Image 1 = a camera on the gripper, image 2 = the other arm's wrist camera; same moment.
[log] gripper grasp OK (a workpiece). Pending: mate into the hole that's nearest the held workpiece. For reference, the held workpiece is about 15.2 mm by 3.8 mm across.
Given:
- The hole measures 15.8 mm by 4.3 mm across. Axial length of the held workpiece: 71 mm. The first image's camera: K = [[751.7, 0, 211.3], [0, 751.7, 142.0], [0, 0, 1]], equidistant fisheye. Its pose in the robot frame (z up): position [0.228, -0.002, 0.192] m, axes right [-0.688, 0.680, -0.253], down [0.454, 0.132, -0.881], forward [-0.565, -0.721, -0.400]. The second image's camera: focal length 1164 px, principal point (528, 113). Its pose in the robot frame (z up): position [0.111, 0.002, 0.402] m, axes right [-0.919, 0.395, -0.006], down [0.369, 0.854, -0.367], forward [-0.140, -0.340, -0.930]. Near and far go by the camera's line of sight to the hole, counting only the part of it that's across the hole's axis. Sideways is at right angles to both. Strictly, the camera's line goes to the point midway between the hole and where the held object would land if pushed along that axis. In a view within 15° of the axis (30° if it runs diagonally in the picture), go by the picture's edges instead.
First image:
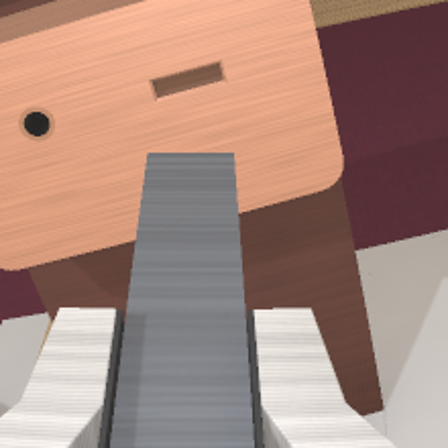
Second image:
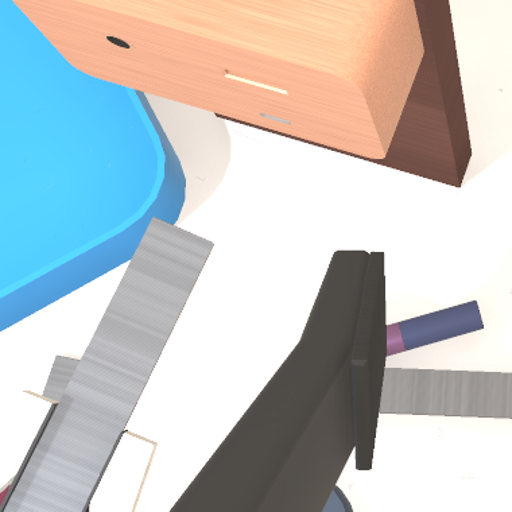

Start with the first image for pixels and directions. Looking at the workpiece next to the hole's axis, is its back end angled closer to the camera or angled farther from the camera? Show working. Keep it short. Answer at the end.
If it were straight, the workpiece would be seen about 25° from end-on
It's seen about 29° from end-on
Its back end leans 29 - 25 = 4° farther from the camera, so its leading end points closer to the camera
Final answer: farther
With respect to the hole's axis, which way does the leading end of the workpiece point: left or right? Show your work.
Leading end at (190, 161)
50 mm back along its center line: (184, 360)
If it were straight, that would be at (211, 336)
The difference has a component of 29.4 px left
At about 8.31 px/mm, that's 29.4 / 8.31 = 3.5 mm
Its back end leans asin(3.5 / 50) = 4° that way, so its leading end points right
Final answer: right
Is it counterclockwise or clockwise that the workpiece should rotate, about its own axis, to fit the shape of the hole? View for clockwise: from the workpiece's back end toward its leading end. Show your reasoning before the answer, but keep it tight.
Across its leading end, its midline runs from (148, 161) to (233, 161)
Matched to the hole, that would run from (149, 170) to (232, 151)
So it's rolled about 15° clockwise
Final answer: counterclockwise
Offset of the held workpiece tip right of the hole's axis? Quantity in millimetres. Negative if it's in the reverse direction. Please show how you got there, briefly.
Leading end at (190, 161), hole at (188, 81)
Gap along the axis ≈ 40.1 mm
Pushed straight in, it lands at (182, 87)
Its miss has a component of 6.2 px left
Scale that way ≈ 4.42 px/mm
Offset = 6.2 / 4.42 = 1.4 mm
Final answer: -1.4
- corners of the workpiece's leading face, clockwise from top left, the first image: (147, 151), (234, 151), (233, 170), (148, 170)
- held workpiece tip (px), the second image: (184, 230)
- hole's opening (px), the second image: (253, 81)
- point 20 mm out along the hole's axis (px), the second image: (222, 154)
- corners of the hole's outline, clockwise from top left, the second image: (221, 69), (281, 86), (285, 93), (226, 76)
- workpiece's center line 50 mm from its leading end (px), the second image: (82, 434)
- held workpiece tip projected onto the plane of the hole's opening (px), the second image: (248, 81)
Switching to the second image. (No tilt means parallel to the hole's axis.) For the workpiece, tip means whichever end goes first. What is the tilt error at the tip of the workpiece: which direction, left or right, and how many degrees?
Right, 3°
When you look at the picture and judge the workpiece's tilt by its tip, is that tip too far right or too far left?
The tip is too far right.
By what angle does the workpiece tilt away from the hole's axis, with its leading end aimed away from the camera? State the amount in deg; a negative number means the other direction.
-5
